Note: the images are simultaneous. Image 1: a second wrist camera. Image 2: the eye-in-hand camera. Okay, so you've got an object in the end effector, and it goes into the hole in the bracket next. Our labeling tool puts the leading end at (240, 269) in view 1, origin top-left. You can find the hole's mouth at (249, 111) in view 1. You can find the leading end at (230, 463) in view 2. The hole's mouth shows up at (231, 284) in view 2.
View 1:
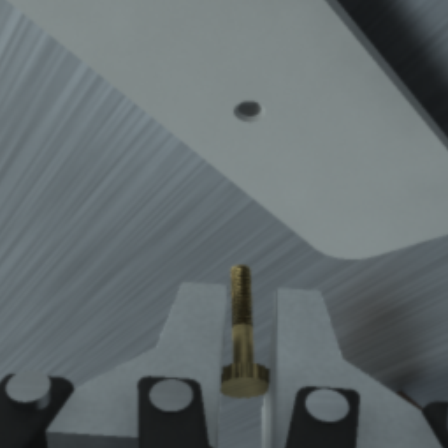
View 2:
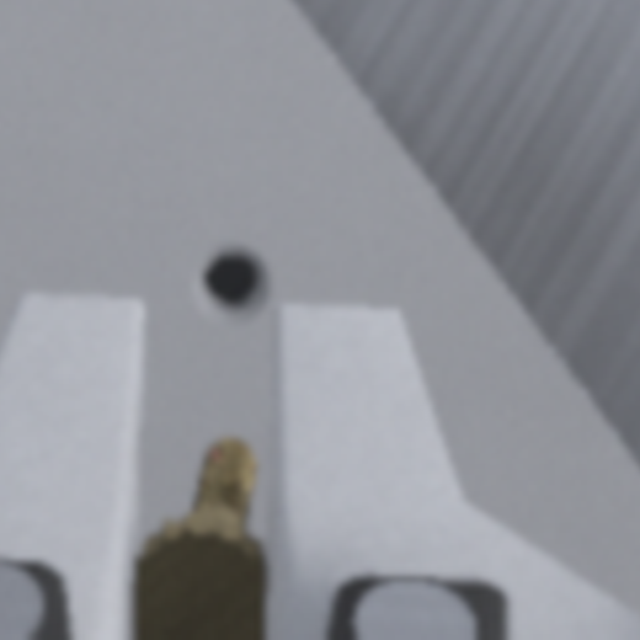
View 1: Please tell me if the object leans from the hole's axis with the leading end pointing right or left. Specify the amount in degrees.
Left, 4.3 degrees
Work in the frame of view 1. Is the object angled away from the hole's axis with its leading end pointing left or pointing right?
Left
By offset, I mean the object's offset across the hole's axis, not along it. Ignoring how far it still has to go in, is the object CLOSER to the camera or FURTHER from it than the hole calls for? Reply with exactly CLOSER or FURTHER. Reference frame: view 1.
CLOSER
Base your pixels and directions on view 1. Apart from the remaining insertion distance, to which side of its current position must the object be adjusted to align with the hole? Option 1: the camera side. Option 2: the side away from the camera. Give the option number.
2
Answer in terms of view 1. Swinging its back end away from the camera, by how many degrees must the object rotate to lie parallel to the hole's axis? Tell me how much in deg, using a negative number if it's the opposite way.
2.5
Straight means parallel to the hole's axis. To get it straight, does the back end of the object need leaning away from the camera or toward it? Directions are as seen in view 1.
Away from the camera
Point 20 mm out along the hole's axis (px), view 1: (243, 213)
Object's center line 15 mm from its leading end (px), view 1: (243, 364)
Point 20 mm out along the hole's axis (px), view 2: (231, 367)
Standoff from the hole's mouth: 30.9 mm
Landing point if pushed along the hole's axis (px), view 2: (230, 316)
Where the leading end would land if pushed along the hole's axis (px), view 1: (250, 103)
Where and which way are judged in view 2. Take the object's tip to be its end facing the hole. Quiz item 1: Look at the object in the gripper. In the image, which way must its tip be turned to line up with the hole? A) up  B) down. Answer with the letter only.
B
